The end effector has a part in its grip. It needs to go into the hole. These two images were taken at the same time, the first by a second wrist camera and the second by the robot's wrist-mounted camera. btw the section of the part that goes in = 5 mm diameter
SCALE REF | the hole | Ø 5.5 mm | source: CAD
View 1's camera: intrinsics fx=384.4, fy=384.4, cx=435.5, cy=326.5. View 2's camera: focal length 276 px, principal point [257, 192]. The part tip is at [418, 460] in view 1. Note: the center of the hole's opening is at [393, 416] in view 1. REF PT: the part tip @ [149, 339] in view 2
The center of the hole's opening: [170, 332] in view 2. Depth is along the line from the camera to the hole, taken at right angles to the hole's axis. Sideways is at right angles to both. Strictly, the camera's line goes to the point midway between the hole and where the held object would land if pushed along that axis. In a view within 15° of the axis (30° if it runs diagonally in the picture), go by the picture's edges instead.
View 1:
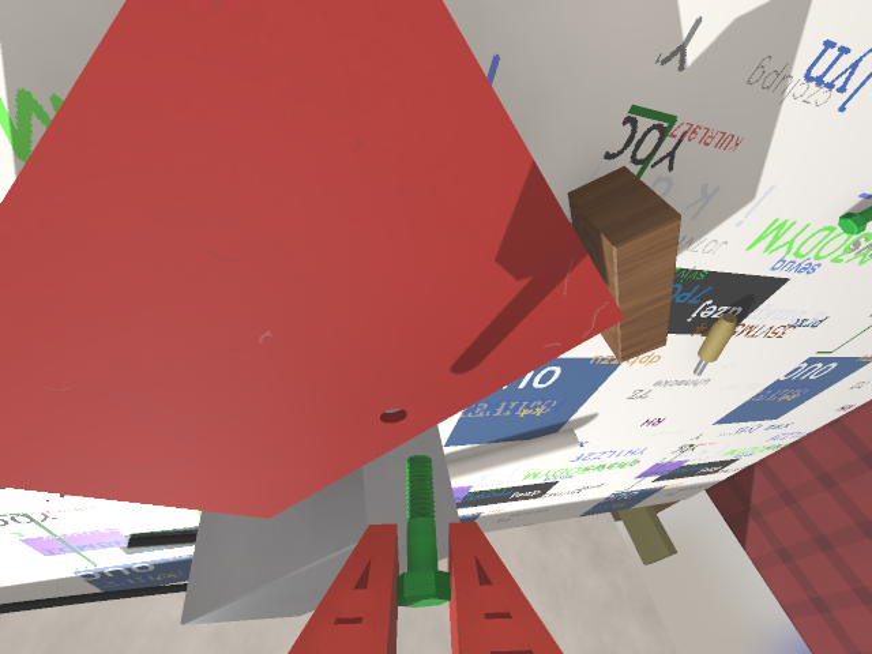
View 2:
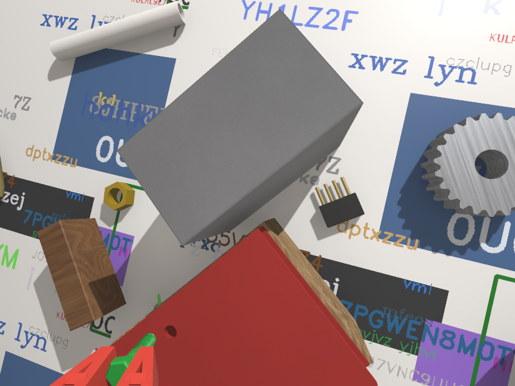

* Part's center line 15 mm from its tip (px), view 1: [422, 550]
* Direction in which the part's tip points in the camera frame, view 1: [-0.07, -0.73, 0.68]
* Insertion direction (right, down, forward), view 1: [-0.20, -0.73, 0.65]
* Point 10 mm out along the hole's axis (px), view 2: [157, 344]
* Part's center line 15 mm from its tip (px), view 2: [130, 362]
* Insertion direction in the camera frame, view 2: [0.17, 0.05, 0.98]
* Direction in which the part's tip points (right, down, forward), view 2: [0.04, 0.04, 1.00]
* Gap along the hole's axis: 9 mm
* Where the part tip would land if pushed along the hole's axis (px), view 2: [162, 328]
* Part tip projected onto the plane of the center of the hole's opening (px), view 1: [410, 416]

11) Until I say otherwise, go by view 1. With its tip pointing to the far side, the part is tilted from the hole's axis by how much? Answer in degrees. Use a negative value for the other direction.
1

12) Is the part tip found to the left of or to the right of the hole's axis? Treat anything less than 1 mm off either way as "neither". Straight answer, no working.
Right

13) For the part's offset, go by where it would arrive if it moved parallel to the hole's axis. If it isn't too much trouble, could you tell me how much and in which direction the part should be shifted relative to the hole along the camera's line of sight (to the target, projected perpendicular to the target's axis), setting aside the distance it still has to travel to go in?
1 mm toward the camera

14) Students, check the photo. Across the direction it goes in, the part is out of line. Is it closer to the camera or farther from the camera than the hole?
Farther

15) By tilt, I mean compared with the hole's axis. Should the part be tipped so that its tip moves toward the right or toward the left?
Its tip should move toward the left.

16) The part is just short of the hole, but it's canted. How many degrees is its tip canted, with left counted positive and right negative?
-8°

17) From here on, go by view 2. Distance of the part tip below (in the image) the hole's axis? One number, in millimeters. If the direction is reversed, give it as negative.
-3

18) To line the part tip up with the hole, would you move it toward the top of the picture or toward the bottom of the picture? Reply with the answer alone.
Down
